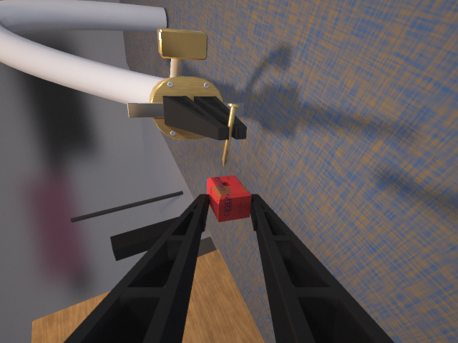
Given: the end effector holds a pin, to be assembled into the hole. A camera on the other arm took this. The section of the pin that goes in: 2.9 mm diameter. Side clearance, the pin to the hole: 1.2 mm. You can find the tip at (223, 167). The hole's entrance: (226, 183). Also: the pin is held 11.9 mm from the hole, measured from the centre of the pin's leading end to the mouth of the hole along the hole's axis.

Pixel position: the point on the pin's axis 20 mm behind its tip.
(229, 131)
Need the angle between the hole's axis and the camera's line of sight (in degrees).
64
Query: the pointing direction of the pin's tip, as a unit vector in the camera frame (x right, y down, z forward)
[-0.16, 0.94, 0.31]
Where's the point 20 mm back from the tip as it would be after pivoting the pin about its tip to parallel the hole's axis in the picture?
(225, 131)
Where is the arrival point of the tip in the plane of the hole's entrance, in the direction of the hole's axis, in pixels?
(222, 186)
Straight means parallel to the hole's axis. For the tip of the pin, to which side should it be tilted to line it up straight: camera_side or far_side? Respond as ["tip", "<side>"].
["tip", "far_side"]
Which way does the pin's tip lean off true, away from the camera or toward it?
Toward
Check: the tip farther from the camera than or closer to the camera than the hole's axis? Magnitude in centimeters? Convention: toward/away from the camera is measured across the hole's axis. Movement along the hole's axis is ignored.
0.35 cm closer
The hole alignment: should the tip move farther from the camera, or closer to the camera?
Farther
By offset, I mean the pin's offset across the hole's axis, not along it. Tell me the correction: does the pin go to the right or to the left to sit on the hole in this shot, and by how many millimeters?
To the right, 2.0 millimeters
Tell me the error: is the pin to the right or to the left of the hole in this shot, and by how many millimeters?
To the left, 2.0 millimeters
